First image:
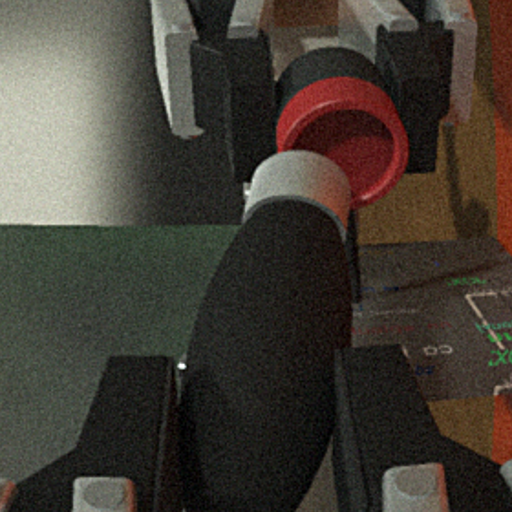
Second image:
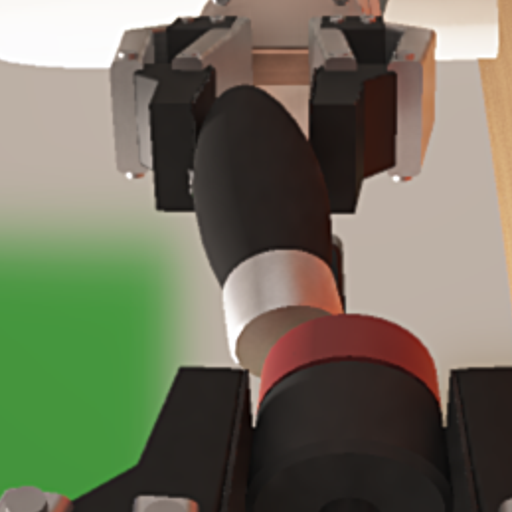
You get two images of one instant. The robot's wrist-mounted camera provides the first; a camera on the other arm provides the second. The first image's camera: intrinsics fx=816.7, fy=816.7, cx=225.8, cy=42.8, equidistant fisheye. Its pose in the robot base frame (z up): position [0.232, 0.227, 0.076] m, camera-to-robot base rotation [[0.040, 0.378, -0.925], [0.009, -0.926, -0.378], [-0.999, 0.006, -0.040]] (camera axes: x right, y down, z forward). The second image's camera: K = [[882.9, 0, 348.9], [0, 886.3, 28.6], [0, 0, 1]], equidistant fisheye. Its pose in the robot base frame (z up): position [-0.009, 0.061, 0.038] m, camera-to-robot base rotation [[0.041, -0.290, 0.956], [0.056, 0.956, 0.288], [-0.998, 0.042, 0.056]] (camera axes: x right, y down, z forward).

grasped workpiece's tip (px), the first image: (302, 185)
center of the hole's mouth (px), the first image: (344, 158)
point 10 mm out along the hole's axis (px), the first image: (351, 184)
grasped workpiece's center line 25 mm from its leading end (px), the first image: (282, 286)
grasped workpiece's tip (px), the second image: (290, 344)
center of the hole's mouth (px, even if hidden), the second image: (349, 382)
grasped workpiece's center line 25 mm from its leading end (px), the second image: (268, 241)
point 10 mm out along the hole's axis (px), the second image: (349, 342)
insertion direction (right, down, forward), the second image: [0.00, 0.29, -0.96]
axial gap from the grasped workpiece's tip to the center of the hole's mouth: 8.1 mm
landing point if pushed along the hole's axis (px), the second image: (287, 377)
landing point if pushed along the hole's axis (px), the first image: (298, 164)
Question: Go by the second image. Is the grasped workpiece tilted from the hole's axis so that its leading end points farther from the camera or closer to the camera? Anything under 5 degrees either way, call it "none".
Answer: farther
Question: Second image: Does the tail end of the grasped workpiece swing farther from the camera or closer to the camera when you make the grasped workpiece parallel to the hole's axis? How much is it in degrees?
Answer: 11 degrees farther
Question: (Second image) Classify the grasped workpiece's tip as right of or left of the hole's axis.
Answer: left
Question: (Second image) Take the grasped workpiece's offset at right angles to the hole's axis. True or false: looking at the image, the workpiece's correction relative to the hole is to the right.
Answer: True
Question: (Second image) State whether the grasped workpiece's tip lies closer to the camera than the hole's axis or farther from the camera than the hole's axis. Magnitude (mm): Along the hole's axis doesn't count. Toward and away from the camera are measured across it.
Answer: 0.3 mm closer
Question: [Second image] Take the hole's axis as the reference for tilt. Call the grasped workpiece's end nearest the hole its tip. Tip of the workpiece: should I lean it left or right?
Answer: Left.
